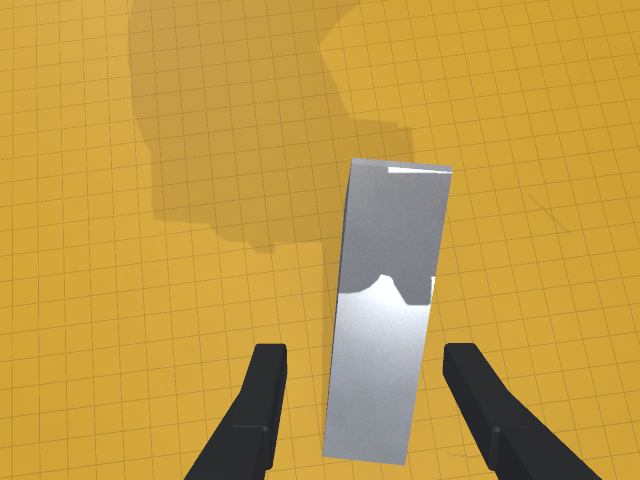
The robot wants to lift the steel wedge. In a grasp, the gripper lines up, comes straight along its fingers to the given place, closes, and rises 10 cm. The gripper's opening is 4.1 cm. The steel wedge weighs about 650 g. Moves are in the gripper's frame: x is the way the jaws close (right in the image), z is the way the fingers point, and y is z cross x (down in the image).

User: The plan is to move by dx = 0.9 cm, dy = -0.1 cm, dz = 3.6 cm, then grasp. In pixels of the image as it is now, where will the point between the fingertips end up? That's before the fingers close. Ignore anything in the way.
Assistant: (381, 300)

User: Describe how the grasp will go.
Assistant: It's held firmly, and lifts cleanly.

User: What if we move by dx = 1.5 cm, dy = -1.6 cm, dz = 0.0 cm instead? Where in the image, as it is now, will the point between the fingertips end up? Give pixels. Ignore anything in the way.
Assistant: (426, 302)

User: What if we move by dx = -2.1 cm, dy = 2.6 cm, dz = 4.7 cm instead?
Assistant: (299, 354)

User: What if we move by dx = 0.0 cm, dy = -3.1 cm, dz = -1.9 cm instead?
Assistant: (376, 270)
